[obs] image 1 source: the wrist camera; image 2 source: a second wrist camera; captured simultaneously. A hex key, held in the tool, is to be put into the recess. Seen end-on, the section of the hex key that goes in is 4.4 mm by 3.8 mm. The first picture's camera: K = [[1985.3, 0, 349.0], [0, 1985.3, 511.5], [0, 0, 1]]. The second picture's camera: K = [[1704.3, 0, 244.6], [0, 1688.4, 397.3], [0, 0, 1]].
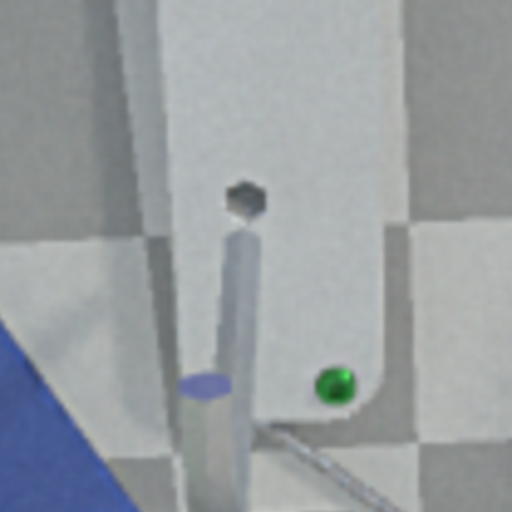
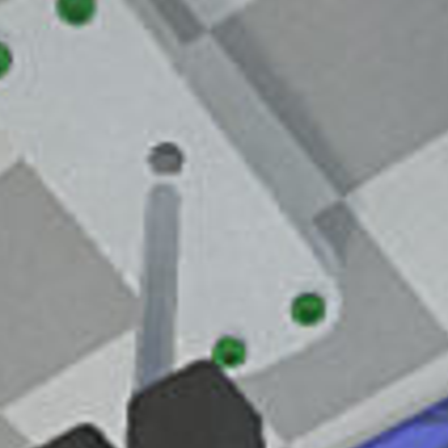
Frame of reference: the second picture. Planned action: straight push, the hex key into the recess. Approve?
Yes. It's lined up and straight, so guide it straight in.
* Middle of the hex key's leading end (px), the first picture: (243, 244)
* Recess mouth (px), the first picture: (245, 202)
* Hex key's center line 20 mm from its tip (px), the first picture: (237, 340)
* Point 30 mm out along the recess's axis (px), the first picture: (236, 341)
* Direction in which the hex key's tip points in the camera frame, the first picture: [-0.01, -0.58, 0.81]
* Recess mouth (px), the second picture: (166, 159)
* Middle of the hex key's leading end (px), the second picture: (163, 195)
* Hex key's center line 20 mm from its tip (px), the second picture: (158, 278)
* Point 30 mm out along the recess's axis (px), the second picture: (159, 279)
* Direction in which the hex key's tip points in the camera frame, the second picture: [-0.01, -0.58, 0.81]
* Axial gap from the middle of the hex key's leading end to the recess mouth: 0.0096 m
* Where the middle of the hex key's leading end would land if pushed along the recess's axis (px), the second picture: (165, 159)
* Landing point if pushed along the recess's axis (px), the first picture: (246, 202)
